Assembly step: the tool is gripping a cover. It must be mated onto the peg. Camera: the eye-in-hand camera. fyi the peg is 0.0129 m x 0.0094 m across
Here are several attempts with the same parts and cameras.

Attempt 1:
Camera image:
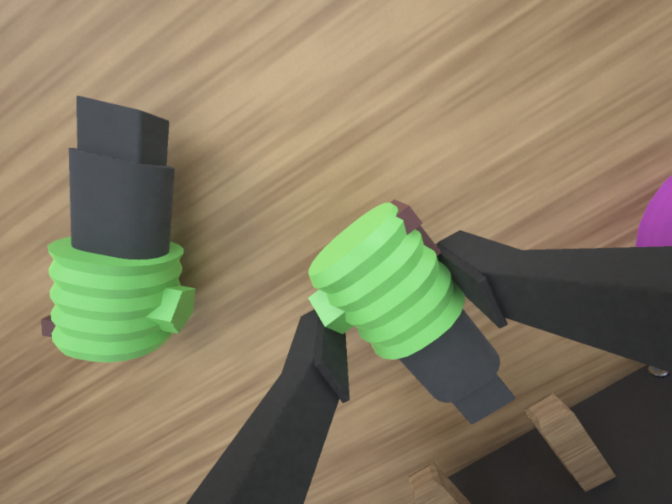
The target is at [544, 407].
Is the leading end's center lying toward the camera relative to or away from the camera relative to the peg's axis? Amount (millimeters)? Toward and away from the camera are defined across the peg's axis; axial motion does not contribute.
toward, 0.7 mm

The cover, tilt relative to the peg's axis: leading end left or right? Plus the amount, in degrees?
right, 2.2°

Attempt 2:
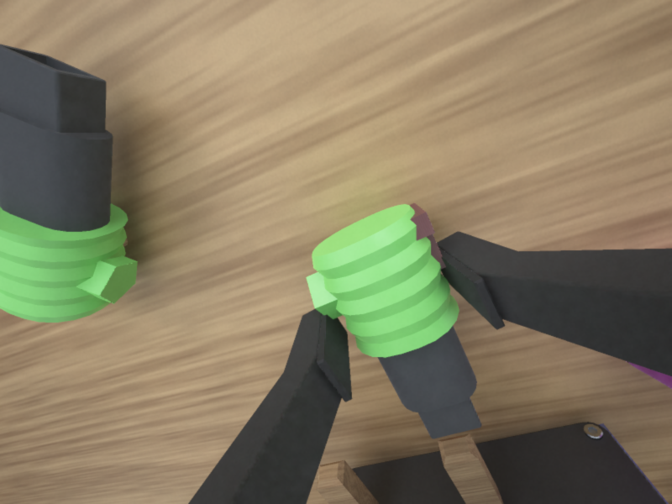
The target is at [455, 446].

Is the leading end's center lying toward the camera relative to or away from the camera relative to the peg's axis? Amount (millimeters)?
away, 2.2 mm

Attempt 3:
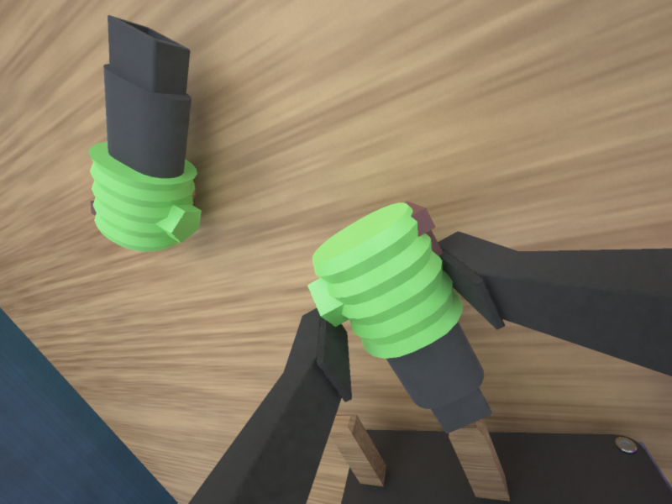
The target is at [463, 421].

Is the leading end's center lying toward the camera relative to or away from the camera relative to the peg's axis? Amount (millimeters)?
toward, 1.4 mm

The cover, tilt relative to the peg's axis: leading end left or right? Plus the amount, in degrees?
right, 6.0°

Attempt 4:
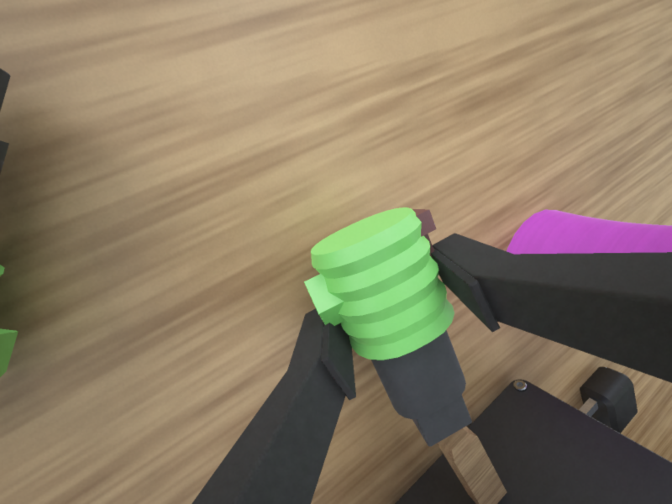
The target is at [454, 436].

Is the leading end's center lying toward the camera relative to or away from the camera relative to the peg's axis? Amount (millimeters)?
toward, 0.2 mm

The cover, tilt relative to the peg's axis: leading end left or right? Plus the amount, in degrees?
left, 5.6°

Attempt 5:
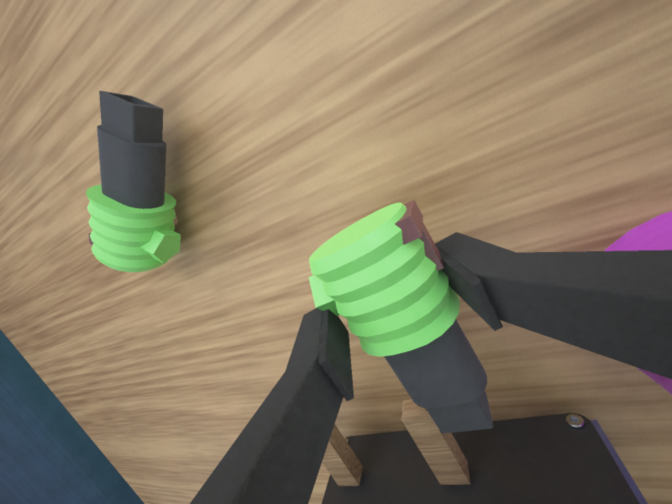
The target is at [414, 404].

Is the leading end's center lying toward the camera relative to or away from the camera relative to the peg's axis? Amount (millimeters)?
toward, 15.3 mm

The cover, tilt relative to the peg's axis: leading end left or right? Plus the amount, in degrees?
right, 2.3°

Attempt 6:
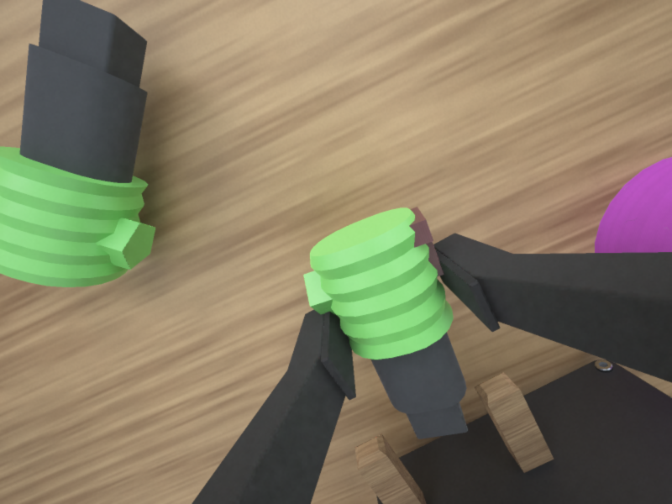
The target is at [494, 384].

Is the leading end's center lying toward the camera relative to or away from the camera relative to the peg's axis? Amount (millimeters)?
toward, 4.7 mm

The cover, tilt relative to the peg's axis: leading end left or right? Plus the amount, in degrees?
left, 6.6°

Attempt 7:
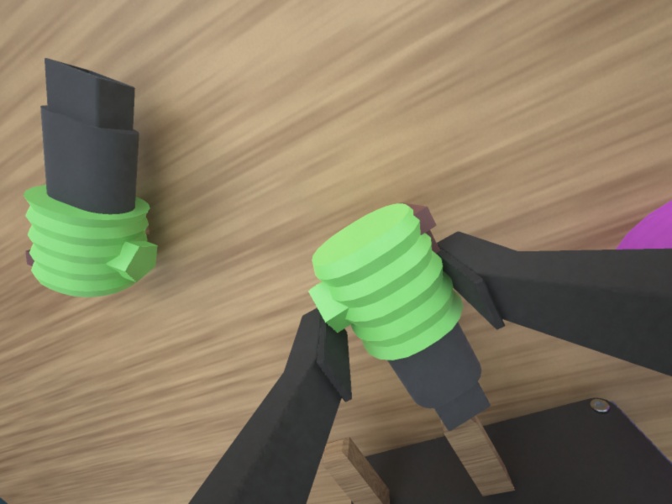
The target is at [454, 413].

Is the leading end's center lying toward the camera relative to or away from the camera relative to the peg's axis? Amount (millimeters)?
toward, 0.6 mm

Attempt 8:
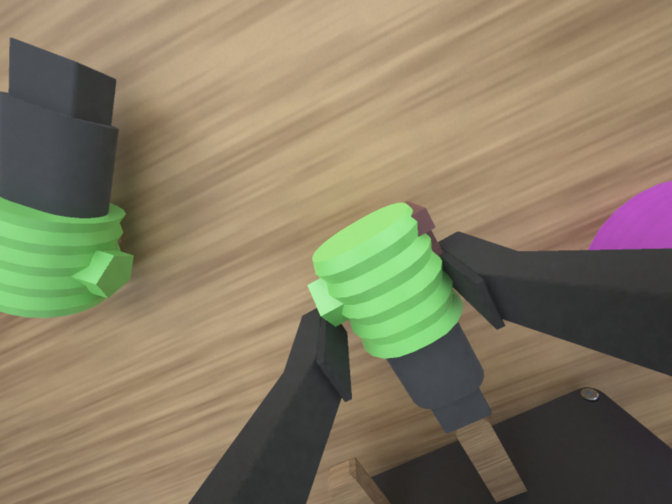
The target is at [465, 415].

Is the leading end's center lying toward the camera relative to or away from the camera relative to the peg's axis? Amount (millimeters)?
0.0 mm

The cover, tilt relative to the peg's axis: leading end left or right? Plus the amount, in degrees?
0.0°
